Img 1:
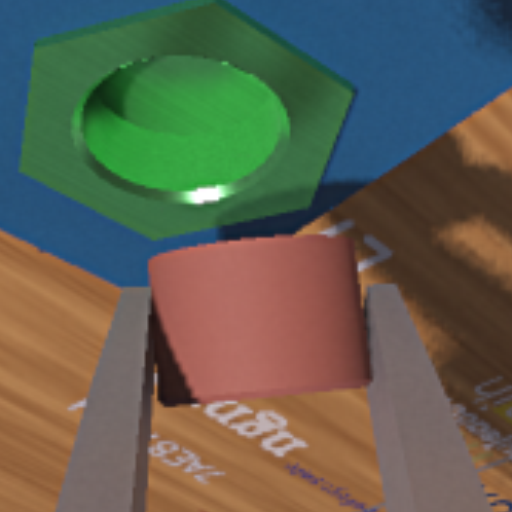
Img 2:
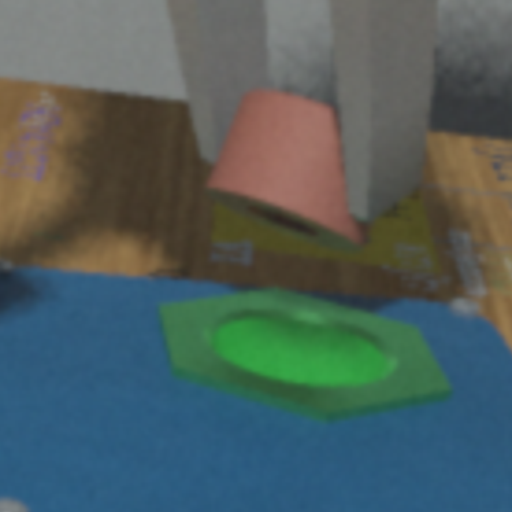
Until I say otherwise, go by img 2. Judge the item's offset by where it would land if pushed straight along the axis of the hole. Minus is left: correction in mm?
5.4 mm
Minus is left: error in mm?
-5.4 mm
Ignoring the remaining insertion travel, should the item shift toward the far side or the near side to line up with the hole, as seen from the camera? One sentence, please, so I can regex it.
It should shift toward the near side.
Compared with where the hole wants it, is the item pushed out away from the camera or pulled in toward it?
Pushed out
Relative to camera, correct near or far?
Near
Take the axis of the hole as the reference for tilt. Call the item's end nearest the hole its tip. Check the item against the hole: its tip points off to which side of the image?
Left
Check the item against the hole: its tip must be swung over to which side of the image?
Right
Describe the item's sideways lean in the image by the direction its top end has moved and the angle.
Right, 12°
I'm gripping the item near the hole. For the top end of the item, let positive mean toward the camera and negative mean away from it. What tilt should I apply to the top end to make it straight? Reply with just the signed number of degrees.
27
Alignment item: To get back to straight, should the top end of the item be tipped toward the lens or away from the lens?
The top end should be tipped 27° toward the lens.
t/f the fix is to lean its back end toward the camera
true
